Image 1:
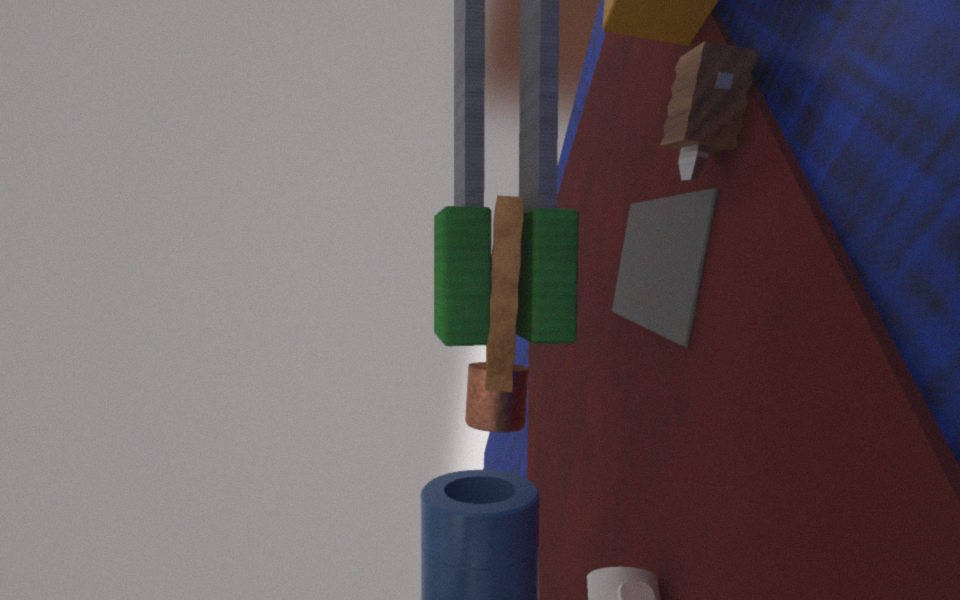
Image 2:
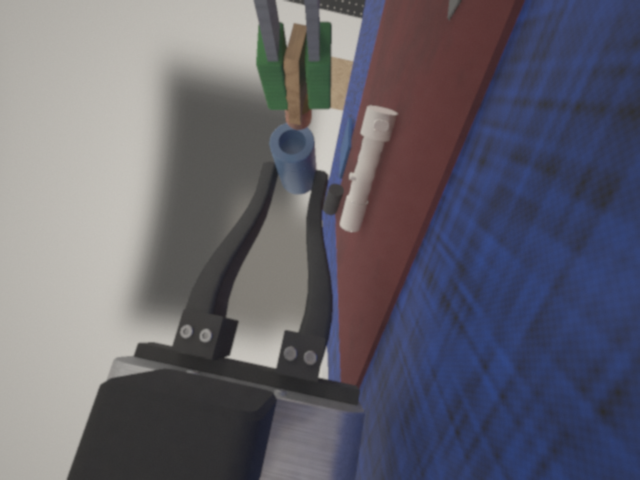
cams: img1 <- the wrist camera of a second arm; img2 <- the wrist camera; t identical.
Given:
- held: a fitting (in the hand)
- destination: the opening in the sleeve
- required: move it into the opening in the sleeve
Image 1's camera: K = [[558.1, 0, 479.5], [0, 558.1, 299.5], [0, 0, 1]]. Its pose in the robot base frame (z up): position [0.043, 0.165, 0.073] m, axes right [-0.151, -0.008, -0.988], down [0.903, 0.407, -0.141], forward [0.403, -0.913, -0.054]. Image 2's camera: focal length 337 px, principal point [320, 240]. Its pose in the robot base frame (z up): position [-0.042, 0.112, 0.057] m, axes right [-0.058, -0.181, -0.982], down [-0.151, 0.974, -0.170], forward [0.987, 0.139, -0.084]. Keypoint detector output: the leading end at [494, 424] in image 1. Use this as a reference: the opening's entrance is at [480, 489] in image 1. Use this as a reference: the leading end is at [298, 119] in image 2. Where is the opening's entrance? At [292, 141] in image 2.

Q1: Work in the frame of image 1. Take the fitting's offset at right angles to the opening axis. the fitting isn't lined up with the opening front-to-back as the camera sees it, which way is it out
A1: back, away from the camera
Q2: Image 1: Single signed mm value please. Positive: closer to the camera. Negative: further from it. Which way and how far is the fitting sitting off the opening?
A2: -5.5
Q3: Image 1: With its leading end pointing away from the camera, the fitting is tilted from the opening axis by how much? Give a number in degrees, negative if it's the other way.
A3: -0.9
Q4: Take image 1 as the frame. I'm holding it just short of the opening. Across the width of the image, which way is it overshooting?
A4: To the right.
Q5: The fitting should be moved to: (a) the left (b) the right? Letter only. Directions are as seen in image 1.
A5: a
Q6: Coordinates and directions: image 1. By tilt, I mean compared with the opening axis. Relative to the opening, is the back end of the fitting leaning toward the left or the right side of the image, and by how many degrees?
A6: Toward the right side, 3.4 degrees
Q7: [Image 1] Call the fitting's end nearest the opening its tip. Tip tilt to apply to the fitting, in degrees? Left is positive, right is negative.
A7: -3.4°
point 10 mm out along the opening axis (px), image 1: [480, 429]
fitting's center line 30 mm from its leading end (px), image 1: [505, 253]
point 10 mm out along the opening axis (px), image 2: [289, 128]
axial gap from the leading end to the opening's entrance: 9.4 mm
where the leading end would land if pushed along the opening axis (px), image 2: [300, 131]
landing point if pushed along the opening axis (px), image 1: [494, 477]
